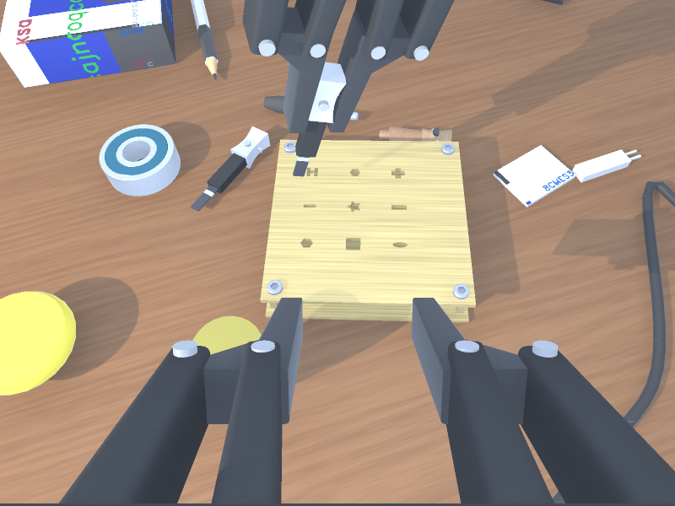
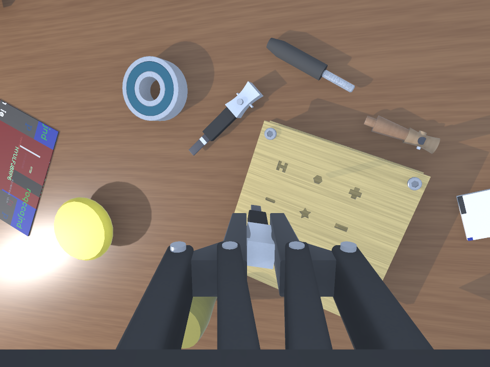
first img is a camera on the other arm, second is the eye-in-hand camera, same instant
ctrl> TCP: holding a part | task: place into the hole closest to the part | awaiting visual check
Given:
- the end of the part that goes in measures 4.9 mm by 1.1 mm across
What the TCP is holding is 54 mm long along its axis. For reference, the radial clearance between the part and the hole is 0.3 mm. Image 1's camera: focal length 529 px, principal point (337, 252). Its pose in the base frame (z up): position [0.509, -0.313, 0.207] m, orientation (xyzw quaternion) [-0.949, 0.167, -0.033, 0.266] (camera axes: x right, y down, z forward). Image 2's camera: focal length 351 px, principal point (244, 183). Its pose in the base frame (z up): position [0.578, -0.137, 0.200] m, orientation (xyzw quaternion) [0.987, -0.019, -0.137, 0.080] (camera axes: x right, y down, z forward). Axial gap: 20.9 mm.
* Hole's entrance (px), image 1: (309, 205)
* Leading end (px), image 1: (298, 175)
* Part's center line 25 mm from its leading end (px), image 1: (311, 133)
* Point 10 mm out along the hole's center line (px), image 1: (308, 192)
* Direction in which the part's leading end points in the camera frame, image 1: [-0.25, 0.50, 0.83]
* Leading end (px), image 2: (255, 206)
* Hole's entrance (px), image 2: (270, 200)
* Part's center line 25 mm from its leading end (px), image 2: (257, 224)
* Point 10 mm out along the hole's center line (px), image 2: (266, 204)
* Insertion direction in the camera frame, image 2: [0.27, -0.16, 0.95]
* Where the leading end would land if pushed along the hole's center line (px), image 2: (264, 197)
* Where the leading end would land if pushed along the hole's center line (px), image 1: (302, 205)

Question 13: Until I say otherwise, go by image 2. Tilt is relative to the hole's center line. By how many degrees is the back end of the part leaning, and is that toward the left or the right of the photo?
15°, toward the right.

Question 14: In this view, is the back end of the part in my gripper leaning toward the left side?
No

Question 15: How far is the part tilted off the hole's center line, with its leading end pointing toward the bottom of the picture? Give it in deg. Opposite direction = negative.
-4

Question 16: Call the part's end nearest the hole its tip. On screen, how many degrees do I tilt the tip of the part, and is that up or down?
4°, down

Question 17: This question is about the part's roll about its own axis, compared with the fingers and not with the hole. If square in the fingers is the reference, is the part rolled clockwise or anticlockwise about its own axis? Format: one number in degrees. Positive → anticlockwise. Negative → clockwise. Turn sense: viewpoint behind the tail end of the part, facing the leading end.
-9

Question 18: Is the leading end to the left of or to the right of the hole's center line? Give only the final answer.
Left

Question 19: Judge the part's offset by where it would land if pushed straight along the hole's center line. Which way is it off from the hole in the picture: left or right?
Left
